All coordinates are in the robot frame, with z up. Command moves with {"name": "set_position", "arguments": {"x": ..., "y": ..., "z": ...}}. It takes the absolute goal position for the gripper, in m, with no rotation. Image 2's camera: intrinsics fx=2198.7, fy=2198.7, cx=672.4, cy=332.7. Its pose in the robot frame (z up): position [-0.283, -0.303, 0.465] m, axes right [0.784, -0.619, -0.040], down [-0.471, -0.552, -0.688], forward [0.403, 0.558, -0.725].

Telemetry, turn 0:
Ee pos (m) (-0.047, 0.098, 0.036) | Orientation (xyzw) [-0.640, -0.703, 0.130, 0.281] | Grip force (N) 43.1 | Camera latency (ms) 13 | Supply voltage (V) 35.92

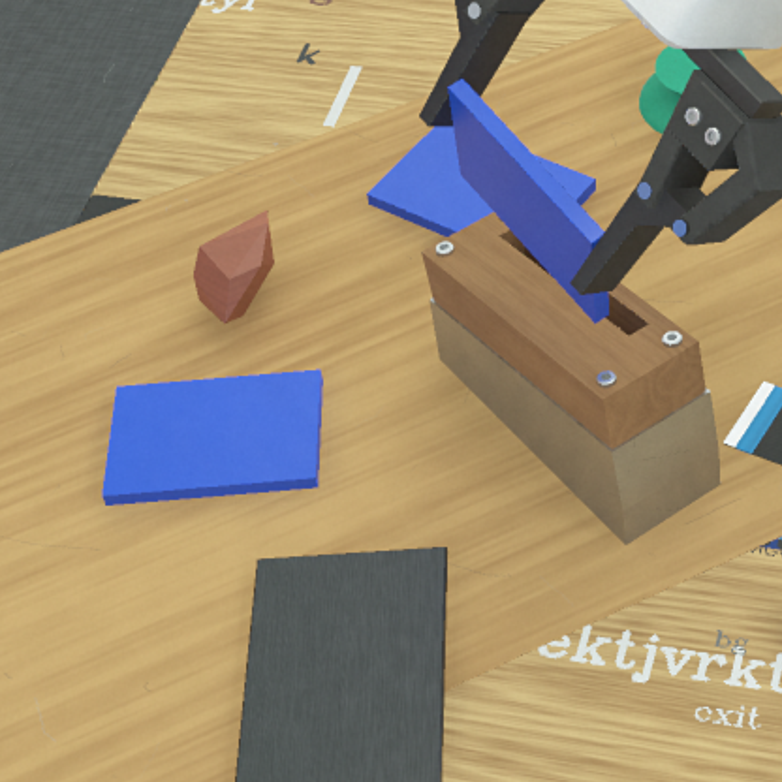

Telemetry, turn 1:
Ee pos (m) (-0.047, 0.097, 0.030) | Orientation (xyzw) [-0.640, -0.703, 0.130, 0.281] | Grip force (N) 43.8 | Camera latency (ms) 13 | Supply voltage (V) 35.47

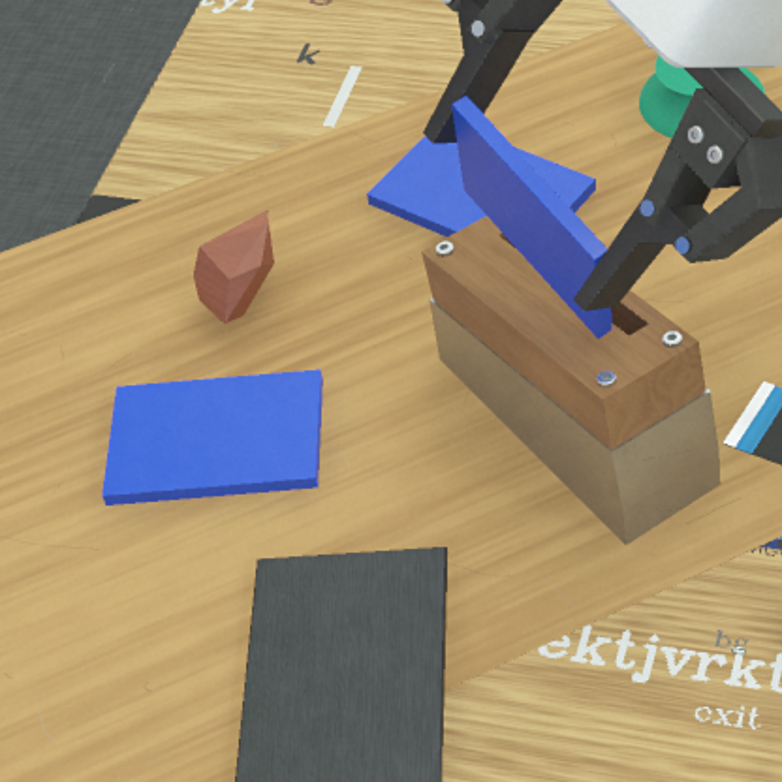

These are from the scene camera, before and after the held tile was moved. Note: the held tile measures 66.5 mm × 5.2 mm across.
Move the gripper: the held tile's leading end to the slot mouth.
{"name": "set_position", "arguments": {"x": -0.037, "y": 0.095, "z": 0.016}}
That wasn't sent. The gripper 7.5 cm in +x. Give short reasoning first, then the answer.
Now at (-0.047, 0.097, 0.030)
Move by (0.075, 0.000, 0.000)
x: -0.047 + 0.075 = 0.028
y: 0.097 + 0.000 = 0.097
z: 0.030 + 0.000 = 0.030
=> {"name": "set_position", "arguments": {"x": 0.028, "y": 0.097, "z": 0.030}}
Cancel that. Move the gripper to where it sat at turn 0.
{"name": "set_position", "arguments": {"x": -0.047, "y": 0.098, "z": 0.036}}
